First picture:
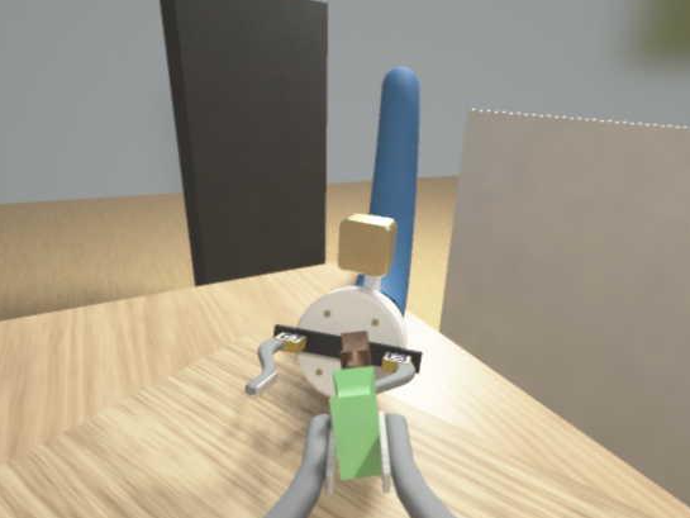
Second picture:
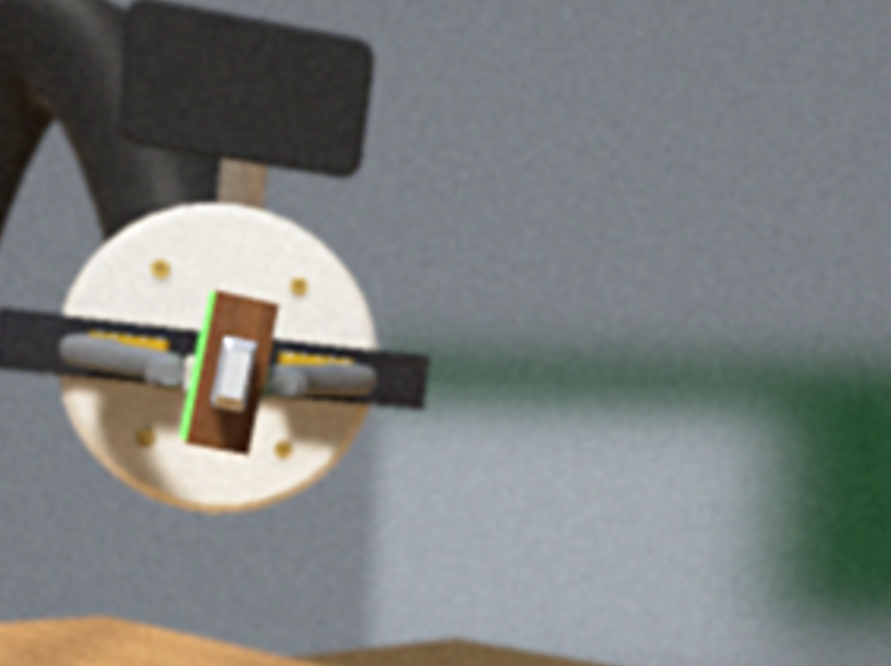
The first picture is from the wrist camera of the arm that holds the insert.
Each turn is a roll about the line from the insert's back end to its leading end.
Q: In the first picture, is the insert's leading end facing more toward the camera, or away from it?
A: Away
